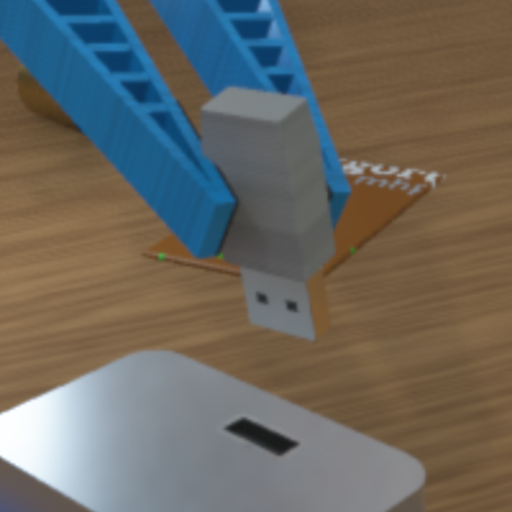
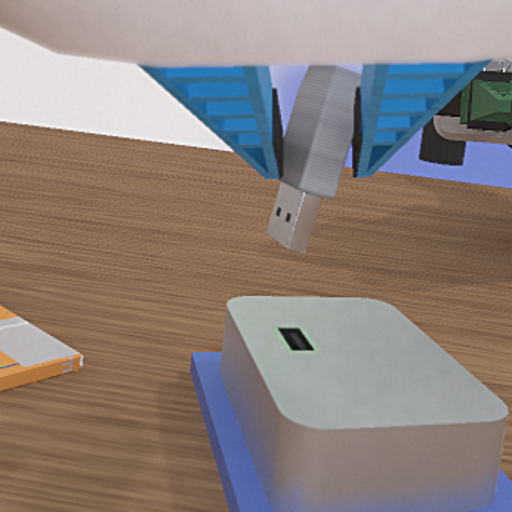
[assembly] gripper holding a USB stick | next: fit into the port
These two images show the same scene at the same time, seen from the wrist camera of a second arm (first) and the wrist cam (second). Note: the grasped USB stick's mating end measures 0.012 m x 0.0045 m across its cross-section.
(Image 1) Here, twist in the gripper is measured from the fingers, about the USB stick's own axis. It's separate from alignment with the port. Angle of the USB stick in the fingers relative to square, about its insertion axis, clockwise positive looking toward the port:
-26°

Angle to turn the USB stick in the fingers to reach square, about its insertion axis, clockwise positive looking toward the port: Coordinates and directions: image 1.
+26°

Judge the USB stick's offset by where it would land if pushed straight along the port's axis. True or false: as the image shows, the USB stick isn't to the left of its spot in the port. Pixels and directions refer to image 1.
True

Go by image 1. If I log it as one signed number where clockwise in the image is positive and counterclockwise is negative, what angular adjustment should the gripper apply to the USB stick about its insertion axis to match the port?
8°

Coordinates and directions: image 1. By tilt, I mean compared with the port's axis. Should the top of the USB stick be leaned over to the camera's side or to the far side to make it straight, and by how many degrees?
To the far side, 9 degrees.

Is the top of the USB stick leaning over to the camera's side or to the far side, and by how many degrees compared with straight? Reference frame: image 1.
To the camera's side, 9 degrees.

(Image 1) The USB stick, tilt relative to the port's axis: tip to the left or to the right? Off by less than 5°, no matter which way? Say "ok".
right

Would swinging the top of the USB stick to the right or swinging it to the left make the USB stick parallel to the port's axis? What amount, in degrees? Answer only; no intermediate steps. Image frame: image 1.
right, 7°
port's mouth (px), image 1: [261, 436]
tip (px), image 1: [290, 325]
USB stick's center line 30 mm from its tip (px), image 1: [260, 151]
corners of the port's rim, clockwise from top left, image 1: [222, 428], [243, 417], [301, 444], [280, 456]
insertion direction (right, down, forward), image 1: [0.06, 0.92, 0.38]
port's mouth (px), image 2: [295, 338]
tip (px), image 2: [285, 243]
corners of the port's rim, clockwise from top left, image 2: [276, 327], [298, 327], [315, 350], [291, 350]
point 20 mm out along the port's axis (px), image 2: [306, 244]
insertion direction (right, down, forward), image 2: [-0.12, 0.99, 0.11]
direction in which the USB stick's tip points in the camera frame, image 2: [-0.29, 0.96, 0.03]
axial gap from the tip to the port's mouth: 19.2 mm
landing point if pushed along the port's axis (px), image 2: [274, 332]
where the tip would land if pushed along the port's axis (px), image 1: [293, 435]

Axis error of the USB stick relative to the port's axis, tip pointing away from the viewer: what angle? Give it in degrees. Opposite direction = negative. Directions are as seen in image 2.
-4

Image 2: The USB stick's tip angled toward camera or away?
toward
